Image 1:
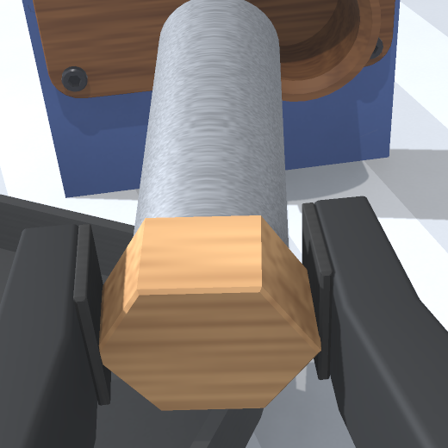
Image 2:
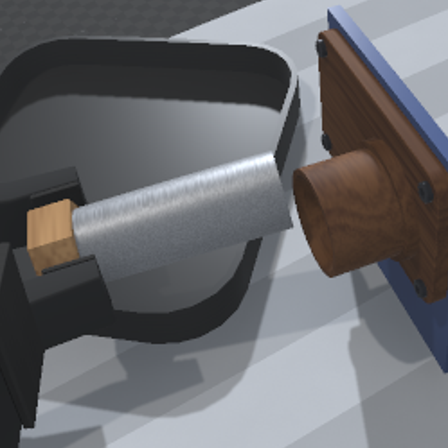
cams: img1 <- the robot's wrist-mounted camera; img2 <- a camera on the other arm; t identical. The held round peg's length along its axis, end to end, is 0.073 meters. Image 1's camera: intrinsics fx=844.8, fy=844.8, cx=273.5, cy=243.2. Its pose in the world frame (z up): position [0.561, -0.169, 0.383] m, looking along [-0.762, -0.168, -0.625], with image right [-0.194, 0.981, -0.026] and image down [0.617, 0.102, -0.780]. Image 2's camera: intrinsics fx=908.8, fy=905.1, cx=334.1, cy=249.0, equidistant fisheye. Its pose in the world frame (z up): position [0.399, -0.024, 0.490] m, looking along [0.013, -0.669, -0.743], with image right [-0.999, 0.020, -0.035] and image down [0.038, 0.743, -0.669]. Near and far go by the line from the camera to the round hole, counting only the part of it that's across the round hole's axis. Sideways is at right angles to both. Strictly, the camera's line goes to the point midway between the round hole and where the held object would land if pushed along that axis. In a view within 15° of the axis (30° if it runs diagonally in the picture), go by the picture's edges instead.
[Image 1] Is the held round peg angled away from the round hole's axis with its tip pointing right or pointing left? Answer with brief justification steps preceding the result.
Tip at [219, 49]
50 mm back along its center line: [211, 234]
If it were straight, that would be at [265, 197]
The difference has a component of 65.7 px left
At about 6.69 px/mm, that's 65.7 / 6.69 = 9.8 mm
Its back end leans asin(9.8 / 50) = 11° that way, so its tip points right
Answer: right
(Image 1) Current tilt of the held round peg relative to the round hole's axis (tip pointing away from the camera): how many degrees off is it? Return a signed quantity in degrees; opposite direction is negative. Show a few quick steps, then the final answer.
Tip at [219, 49]
50 mm back along its center line: [211, 234]
If it were straight, that would be at [265, 197]
The difference has a component of 18.3 px away from the camera
At about 5.41 px/mm, that's 18.3 / 5.41 = 3.4 mm
Its back end leans asin(3.4 / 50) = 4° that way, so its tip points towards the camera
Answer: -4
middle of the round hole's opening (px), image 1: [303, 30]
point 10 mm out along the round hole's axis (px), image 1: [315, 52]
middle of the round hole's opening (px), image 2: [313, 223]
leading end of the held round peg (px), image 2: [282, 188]
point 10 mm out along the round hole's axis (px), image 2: [279, 234]
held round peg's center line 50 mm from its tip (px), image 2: [116, 237]
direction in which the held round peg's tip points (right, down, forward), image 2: [0.96, -0.28, 0.03]
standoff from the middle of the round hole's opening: 2.5 mm
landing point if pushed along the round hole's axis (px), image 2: [291, 186]
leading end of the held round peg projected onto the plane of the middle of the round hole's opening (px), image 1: [217, 43]
